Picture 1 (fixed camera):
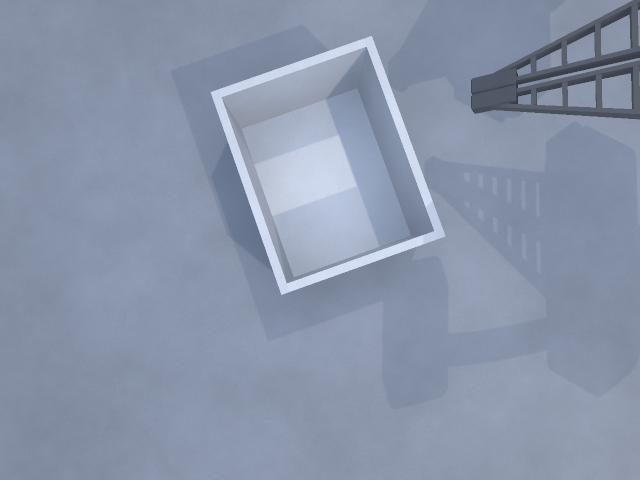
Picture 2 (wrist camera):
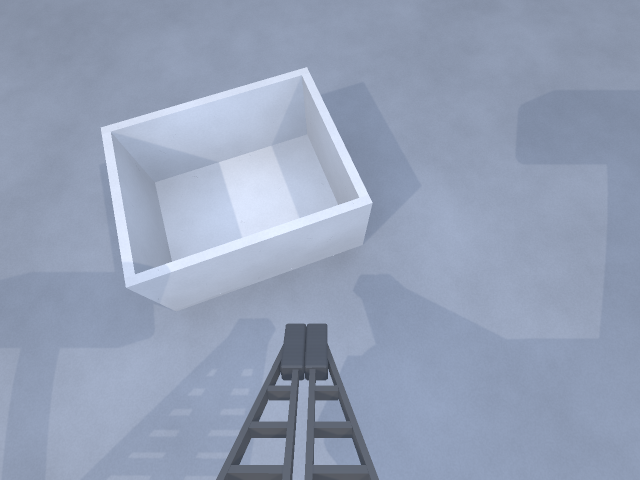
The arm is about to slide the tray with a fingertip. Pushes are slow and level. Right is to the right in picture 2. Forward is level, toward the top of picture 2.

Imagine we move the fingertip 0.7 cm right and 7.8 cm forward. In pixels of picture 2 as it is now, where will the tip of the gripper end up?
[325, 150]

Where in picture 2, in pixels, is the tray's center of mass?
[243, 195]

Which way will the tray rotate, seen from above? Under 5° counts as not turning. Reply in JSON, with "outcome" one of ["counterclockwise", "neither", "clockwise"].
{"outcome": "counterclockwise"}
